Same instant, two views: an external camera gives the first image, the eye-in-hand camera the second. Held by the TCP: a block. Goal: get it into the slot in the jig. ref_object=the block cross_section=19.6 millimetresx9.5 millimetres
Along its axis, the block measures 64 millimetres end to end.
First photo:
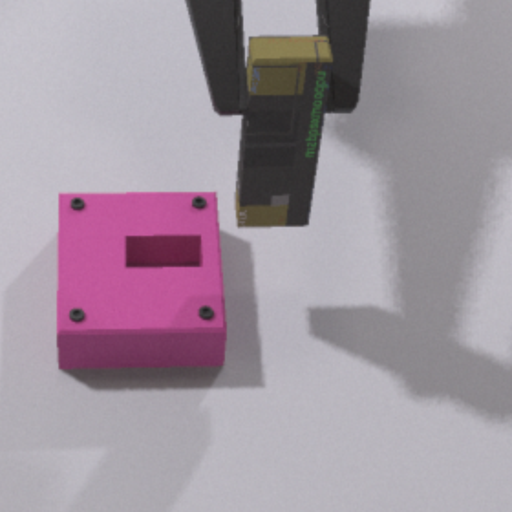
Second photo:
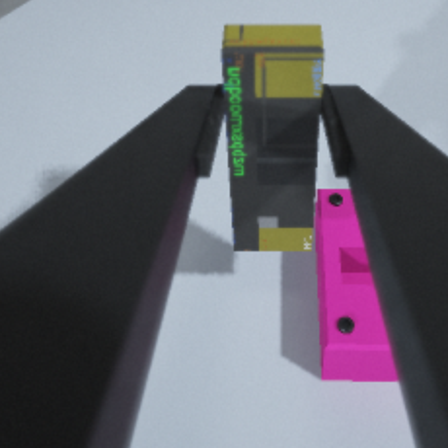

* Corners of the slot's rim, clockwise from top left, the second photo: (339, 247), (416, 248), (424, 285), (342, 284)

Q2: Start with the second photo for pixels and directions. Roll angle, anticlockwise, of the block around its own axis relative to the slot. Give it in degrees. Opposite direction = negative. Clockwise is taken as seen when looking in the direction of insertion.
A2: 1.2

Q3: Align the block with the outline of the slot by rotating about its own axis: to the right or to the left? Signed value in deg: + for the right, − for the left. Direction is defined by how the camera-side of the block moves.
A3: -1.2

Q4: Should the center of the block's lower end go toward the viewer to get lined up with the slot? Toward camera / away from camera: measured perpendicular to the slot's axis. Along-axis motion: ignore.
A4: No

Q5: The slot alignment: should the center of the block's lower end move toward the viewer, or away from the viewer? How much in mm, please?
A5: 5.0 mm away
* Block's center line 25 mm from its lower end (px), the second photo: (272, 171)
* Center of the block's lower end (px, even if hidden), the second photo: (272, 237)
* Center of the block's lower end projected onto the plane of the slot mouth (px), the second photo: (272, 267)

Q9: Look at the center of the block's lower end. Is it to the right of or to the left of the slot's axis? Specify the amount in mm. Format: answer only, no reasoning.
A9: 29.0 mm left
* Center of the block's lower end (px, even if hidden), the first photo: (271, 215)
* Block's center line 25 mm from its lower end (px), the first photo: (278, 154)
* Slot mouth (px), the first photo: (163, 251)
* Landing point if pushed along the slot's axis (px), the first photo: (267, 246)
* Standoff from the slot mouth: 13.5 mm
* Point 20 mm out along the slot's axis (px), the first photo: (165, 204)
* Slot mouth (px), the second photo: (380, 265)
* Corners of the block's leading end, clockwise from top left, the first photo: (237, 205), (301, 204), (304, 225), (239, 227)

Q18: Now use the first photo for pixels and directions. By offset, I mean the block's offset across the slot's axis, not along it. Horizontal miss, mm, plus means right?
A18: 29.1 mm
